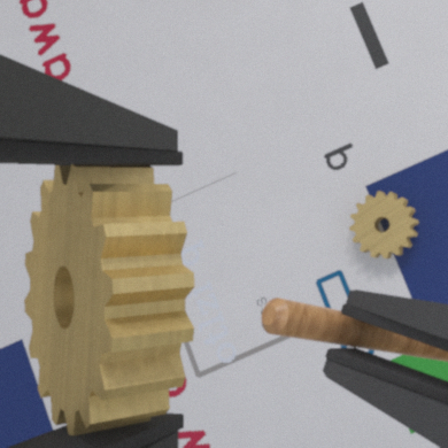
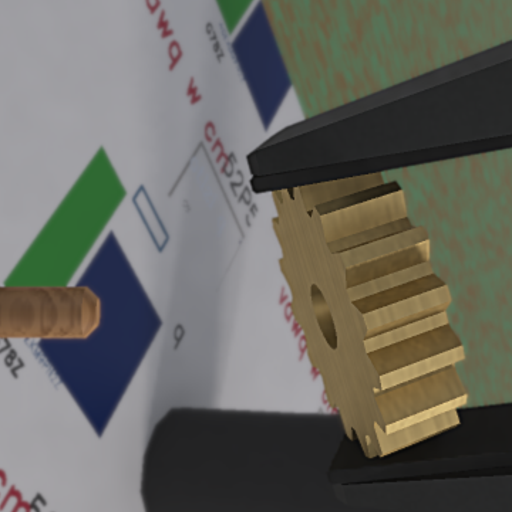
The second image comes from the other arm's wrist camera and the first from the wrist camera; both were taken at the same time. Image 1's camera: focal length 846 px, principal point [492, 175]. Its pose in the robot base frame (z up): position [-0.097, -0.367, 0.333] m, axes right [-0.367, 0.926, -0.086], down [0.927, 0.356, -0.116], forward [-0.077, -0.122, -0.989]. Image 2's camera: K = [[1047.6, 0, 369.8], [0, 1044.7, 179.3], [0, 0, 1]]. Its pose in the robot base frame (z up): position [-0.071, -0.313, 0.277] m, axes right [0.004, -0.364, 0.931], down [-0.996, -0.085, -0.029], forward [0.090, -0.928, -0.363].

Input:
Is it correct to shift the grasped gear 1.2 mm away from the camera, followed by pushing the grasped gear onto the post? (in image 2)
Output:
Not yet. Swing the grasped gear's tail end 19° down in the image and 10° towards the camera, pivoting on its leading end. Then make that move, and push it straight on.
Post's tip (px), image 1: [268, 314]
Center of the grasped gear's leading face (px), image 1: [139, 290]
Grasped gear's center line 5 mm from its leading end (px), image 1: [97, 294]
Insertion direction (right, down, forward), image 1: [0.50, 0.27, 0.83]
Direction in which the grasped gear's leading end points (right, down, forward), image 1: [0.72, 0.00, 0.69]
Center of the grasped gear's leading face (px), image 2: [323, 316]
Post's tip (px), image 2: [98, 312]
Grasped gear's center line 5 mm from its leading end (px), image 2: [366, 301]
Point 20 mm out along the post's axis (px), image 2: [288, 312]
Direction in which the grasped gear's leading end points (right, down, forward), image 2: [-0.91, 0.28, -0.30]
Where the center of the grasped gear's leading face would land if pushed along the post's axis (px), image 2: [96, 316]
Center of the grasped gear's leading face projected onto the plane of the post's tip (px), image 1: [275, 315]
